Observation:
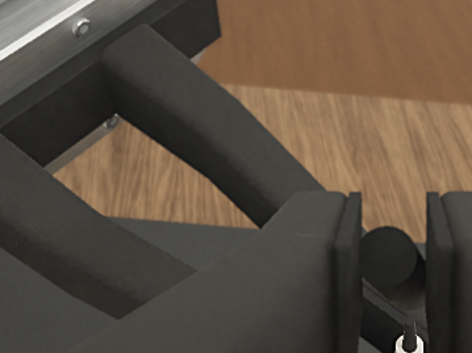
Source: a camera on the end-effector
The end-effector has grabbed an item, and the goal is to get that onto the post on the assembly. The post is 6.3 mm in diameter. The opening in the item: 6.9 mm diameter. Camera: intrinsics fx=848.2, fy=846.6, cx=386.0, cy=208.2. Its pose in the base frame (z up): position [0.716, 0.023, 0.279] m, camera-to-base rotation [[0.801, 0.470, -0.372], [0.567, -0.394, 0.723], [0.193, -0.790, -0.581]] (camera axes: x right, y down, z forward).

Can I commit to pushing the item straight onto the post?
Not yet. Swing the item's tail end 7° right and 24° away from the camera, pivoting on its leading end. Then guide it straight on.
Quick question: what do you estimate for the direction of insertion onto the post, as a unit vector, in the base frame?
[0.00, 0.33, -0.94]
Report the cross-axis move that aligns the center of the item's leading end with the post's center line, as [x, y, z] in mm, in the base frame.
[0.1, 0.1, 0.0]
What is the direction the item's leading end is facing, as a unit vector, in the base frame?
[-0.12, 0.69, -0.72]
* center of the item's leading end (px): (410, 285)
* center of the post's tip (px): (410, 321)
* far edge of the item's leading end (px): (409, 260)
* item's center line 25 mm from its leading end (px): (389, 261)
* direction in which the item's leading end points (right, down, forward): [0.15, 0.24, 0.96]
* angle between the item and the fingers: 27°
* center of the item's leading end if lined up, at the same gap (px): (411, 285)
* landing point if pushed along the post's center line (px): (409, 321)
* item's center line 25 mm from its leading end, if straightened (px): (412, 200)
